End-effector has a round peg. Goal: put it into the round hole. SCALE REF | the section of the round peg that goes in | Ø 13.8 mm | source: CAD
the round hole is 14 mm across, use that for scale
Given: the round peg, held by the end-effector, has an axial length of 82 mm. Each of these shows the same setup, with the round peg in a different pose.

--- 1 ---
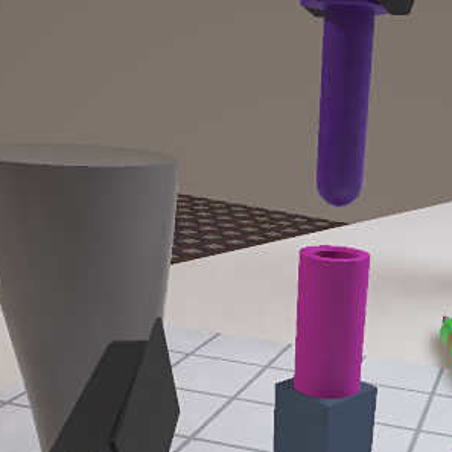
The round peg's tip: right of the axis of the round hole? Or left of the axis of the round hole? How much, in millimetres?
0 mm
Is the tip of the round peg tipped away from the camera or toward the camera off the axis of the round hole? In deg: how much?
0 deg
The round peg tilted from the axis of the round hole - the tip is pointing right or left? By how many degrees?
0 deg
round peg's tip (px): [338, 206]
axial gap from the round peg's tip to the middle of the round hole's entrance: 14 mm

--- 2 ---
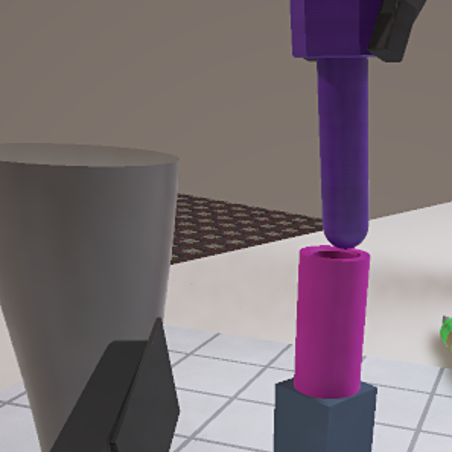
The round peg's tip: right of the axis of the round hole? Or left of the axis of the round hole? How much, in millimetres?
right, 3 mm
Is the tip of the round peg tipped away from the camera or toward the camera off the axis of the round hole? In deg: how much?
away, 3 deg
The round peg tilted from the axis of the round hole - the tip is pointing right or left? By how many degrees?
right, 5 deg
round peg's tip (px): [346, 248]
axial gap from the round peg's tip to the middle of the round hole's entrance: 2 mm

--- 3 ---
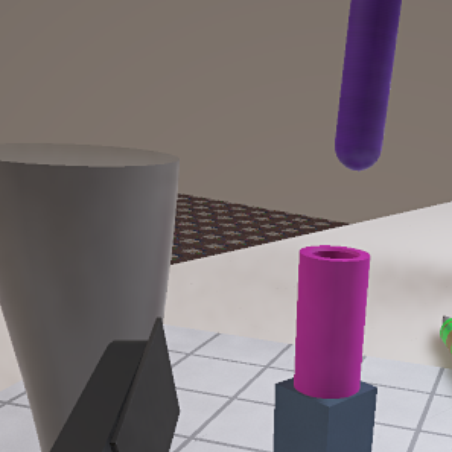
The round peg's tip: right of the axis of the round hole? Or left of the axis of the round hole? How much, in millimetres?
right, 4 mm
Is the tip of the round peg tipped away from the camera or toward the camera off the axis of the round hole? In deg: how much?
toward, 3 deg
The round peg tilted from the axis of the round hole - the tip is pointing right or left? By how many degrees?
left, 3 deg
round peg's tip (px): [355, 170]
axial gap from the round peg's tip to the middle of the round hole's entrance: 25 mm

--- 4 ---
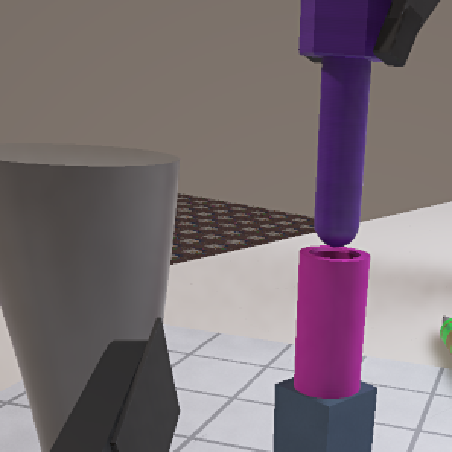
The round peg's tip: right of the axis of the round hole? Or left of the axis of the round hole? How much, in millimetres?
0 mm
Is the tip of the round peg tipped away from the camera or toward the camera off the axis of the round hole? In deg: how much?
0 deg
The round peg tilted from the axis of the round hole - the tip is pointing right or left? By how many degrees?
0 deg
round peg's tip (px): [335, 246]
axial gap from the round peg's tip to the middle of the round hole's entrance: 2 mm

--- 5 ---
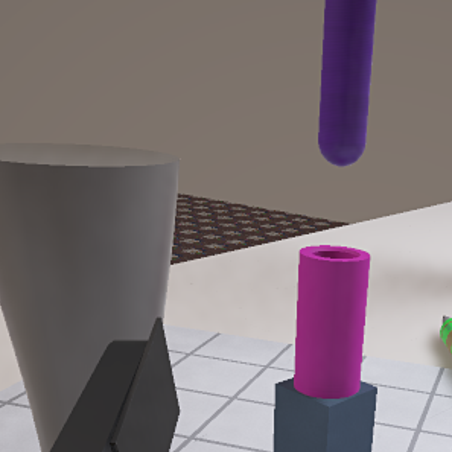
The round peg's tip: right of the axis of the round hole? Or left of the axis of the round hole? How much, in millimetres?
0 mm
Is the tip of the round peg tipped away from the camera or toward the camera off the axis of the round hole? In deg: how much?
0 deg
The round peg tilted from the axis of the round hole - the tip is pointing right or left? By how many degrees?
0 deg
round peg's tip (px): [340, 166]
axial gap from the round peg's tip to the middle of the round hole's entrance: 25 mm

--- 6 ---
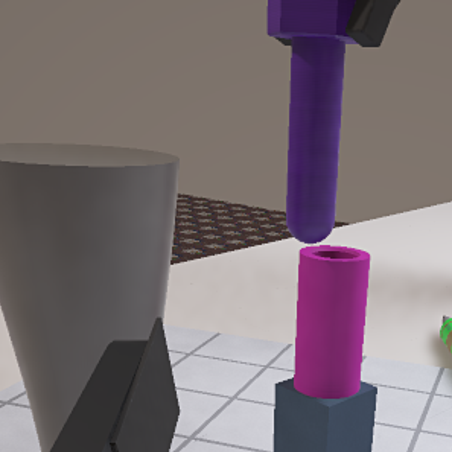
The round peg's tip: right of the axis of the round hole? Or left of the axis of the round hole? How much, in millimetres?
left, 8 mm
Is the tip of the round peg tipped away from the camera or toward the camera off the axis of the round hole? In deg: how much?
0 deg
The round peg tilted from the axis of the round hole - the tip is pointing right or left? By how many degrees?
0 deg
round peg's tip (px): [309, 243]
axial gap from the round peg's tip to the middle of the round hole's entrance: 5 mm

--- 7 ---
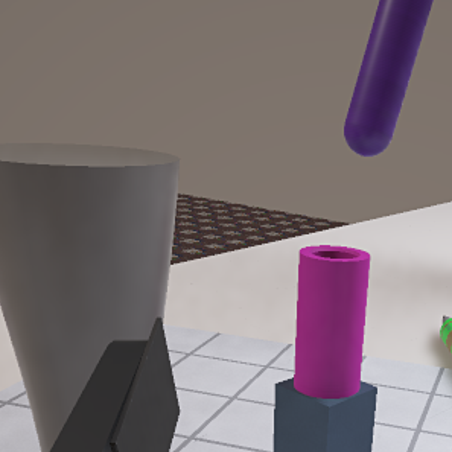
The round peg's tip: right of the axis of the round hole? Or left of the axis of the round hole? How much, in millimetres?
right, 6 mm
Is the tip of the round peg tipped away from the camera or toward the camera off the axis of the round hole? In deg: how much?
toward, 11 deg
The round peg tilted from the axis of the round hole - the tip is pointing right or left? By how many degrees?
left, 13 deg
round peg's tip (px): [361, 155]
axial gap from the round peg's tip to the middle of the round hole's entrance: 30 mm

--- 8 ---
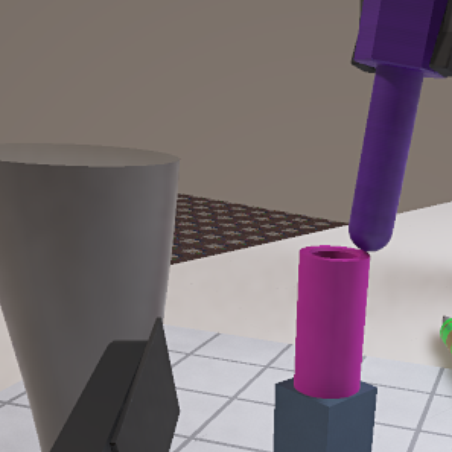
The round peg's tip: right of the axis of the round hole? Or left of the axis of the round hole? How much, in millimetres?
right, 10 mm
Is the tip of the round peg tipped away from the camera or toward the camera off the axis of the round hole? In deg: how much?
toward, 2 deg
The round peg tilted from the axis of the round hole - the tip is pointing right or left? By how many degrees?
left, 6 deg
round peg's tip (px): [366, 251]
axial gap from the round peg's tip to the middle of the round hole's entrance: 1 mm
